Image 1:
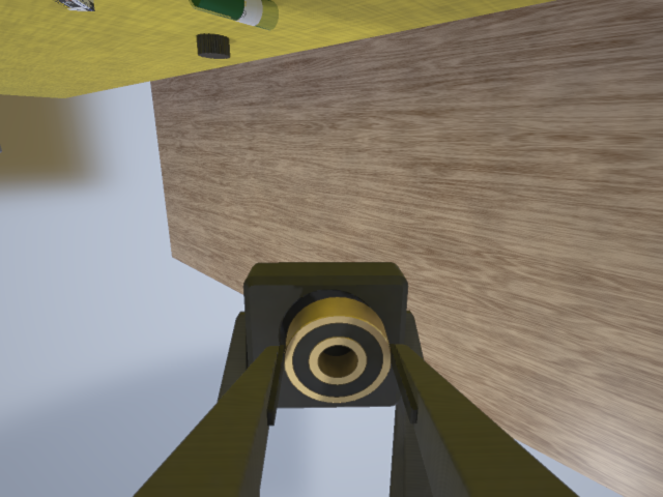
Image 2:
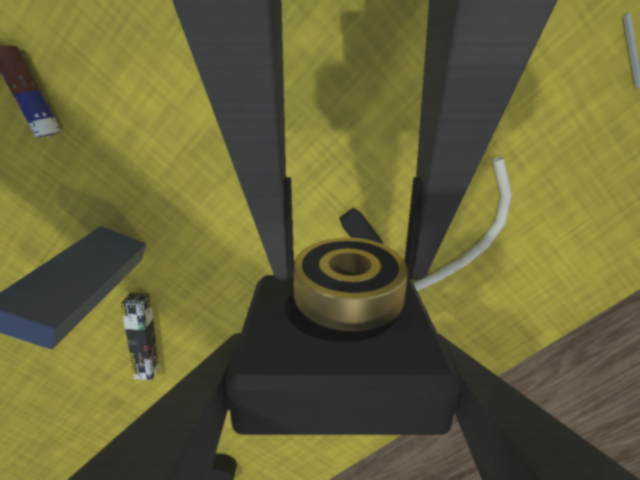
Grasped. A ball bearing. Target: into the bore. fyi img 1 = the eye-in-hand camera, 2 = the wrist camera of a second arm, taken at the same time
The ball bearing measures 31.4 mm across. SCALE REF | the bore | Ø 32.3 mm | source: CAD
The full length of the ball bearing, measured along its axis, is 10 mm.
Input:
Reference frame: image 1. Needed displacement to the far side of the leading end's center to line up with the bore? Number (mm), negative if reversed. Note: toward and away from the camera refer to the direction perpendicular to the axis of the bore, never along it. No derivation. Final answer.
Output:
0

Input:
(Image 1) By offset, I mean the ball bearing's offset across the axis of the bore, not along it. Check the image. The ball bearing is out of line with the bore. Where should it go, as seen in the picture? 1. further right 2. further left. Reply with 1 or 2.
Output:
2

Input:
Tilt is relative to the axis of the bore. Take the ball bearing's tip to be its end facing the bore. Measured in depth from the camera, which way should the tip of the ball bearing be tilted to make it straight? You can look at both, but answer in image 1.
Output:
Away from the camera

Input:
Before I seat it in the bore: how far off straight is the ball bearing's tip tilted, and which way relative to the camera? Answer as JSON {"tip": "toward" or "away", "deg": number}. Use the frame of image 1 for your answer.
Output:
{"tip": "toward", "deg": 5}
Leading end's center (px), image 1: (336, 340)
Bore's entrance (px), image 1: (329, 336)
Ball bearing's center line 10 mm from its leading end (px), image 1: (337, 361)
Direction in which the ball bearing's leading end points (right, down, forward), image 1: [-0.03, -0.37, 0.93]
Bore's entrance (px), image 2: (340, 304)
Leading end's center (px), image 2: (348, 293)
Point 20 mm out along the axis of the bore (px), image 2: (342, 242)
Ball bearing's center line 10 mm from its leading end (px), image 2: (350, 263)
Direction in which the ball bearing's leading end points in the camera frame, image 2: [0.00, 0.88, 0.48]
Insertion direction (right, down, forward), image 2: [0.00, 0.92, 0.39]
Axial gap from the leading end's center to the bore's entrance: 4 mm
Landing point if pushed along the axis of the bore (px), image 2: (348, 303)
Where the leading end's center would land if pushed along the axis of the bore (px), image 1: (336, 335)

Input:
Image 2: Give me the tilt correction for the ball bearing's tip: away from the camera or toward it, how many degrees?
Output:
Toward the camera, 5°
